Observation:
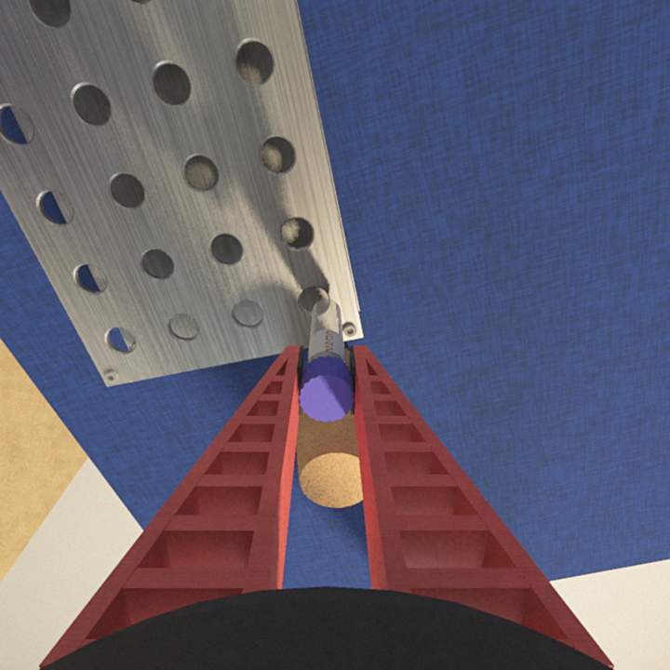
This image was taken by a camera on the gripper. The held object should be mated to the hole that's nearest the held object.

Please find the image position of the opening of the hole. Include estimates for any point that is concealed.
(314, 301)

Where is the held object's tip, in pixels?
(326, 311)

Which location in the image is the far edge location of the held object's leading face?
(326, 323)

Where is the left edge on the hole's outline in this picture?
(299, 300)

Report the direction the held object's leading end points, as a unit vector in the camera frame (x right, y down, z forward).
[0.00, -0.39, 0.92]

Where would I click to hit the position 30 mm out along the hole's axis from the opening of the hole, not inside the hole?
(311, 332)

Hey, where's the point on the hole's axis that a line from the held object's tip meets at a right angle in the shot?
(313, 309)

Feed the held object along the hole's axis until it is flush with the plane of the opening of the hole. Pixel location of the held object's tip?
(326, 304)

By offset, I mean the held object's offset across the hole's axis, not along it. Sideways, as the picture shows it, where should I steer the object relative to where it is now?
Further left

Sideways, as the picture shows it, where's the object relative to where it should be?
Too far right

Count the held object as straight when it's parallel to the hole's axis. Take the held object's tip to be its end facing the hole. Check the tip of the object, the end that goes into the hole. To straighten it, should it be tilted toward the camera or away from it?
Toward the camera

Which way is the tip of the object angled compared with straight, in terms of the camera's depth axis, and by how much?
Away from the camera, 4°

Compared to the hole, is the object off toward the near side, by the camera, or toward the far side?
Toward the far side, 1.1 mm.

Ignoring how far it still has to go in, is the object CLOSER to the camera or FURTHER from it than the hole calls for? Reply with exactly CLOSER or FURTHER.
FURTHER
